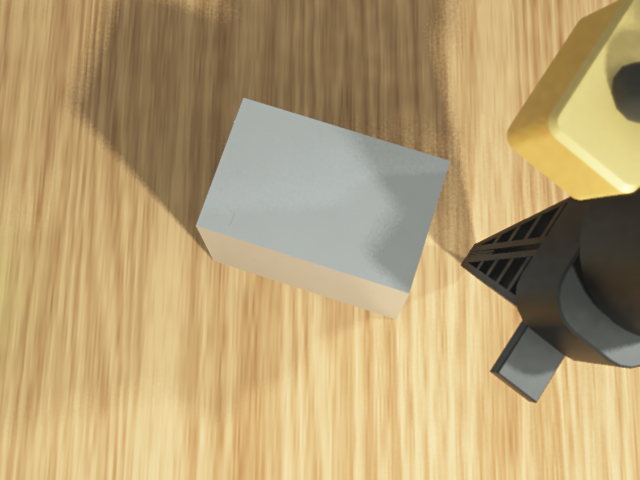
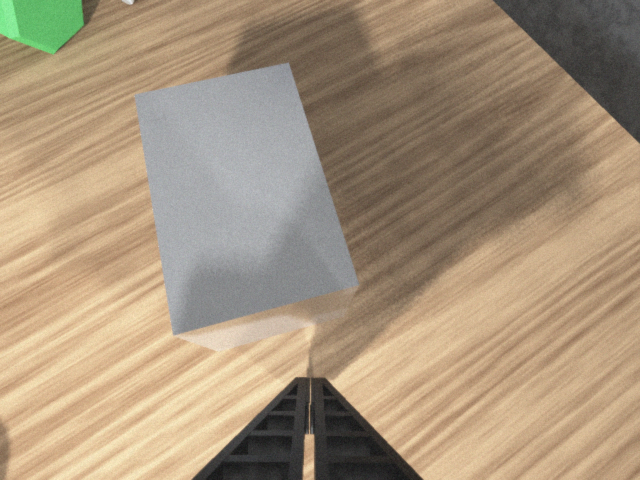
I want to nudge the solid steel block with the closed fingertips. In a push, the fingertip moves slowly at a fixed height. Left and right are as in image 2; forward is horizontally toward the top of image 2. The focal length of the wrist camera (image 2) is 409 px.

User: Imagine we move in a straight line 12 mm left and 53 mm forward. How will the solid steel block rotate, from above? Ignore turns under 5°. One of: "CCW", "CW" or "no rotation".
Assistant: CCW
